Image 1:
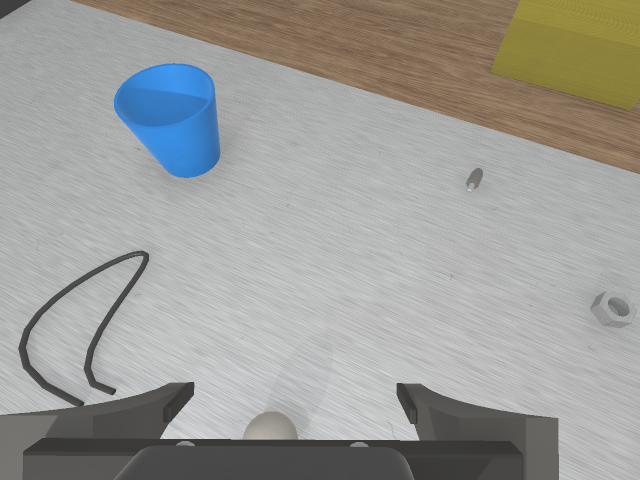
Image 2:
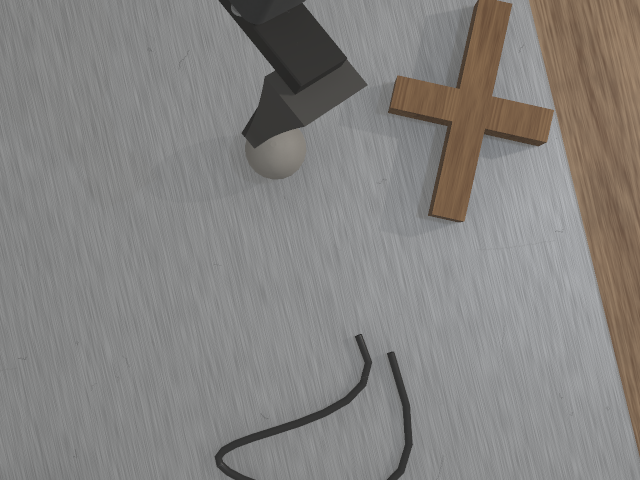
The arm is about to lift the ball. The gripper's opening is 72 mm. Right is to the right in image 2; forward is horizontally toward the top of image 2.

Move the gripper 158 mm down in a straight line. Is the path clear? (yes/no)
no
